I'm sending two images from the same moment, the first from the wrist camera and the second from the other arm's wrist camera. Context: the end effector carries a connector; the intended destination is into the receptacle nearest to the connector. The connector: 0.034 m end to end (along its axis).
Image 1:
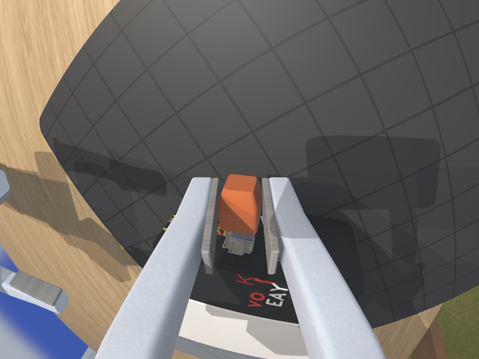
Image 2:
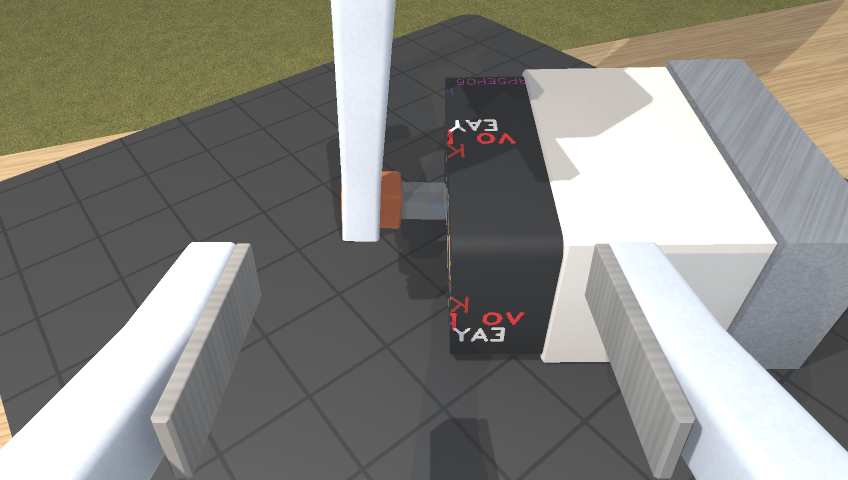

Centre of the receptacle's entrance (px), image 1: [237, 244]
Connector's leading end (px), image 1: [240, 245]
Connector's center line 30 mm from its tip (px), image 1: [240, 192]
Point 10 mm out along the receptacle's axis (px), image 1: [240, 228]
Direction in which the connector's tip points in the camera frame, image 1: [0.00, 0.83, 0.55]
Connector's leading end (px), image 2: [445, 201]
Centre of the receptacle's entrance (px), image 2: [448, 205]
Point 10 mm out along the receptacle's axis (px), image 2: [418, 205]
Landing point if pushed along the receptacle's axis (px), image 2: [447, 201]
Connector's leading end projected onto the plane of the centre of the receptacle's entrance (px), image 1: [240, 246]
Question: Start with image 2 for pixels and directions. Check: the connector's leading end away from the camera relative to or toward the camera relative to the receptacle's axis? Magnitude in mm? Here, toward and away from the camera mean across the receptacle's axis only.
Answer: Away, 0.5 mm
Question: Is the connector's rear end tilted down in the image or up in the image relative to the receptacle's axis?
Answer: Up
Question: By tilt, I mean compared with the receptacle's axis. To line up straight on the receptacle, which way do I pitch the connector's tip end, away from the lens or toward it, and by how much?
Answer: Toward the lens, 7°
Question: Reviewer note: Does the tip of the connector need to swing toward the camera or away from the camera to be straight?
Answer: The tip needs to swing 7° toward the camera.
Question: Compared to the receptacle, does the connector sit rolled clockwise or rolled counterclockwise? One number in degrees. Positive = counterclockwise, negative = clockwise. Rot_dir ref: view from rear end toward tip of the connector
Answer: 2
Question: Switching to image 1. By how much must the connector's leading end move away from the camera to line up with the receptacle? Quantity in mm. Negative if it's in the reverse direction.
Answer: 1.0
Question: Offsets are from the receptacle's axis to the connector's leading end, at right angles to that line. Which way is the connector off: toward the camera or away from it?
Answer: Toward the camera, 1.0 mm.
